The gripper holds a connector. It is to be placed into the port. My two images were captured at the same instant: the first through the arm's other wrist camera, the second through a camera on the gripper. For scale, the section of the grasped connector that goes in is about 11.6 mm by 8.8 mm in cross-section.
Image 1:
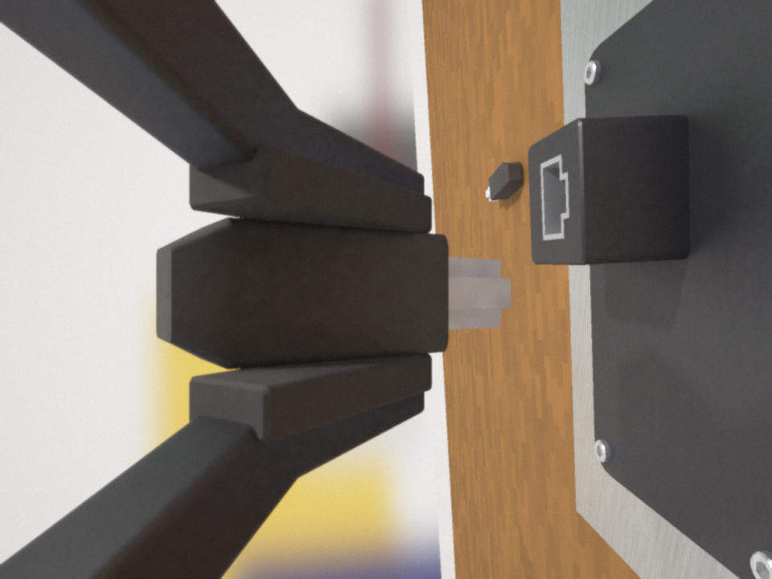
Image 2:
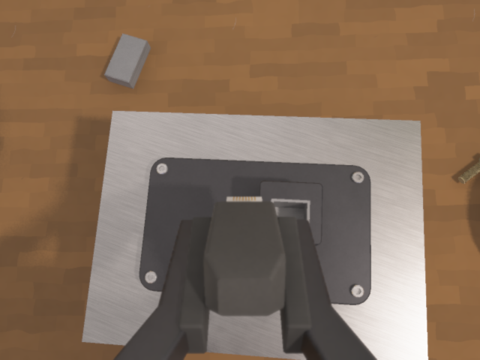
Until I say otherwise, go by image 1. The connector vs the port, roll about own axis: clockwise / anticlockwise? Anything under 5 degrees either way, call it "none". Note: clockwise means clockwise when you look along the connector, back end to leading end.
none
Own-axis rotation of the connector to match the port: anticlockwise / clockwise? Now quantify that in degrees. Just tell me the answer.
3 degrees clockwise
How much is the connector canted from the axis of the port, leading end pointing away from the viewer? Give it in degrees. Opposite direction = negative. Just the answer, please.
29
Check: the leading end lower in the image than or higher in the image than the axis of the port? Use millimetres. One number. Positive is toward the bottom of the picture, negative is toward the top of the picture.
16
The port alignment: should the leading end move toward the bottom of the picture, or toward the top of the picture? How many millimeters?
16 mm up
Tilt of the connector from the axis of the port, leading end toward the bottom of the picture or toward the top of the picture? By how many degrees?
5 degrees down
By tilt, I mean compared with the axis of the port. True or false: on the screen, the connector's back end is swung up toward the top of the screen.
True
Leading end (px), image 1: (488, 293)
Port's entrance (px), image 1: (552, 199)
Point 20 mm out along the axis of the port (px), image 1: (441, 204)
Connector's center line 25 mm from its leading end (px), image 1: (368, 293)
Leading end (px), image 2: (244, 205)
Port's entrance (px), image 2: (290, 211)
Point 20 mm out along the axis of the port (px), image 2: (293, 203)
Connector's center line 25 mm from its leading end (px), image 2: (244, 237)
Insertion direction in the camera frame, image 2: [0.07, 0.21, 0.98]
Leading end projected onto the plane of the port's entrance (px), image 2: (246, 210)
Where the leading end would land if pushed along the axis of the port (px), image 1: (555, 289)
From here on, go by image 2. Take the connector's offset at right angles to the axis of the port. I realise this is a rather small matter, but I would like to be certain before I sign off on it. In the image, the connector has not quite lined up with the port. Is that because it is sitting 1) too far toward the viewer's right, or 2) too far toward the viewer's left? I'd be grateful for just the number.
2
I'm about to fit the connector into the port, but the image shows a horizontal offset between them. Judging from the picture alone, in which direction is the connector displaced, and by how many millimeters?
Left, 16 mm.
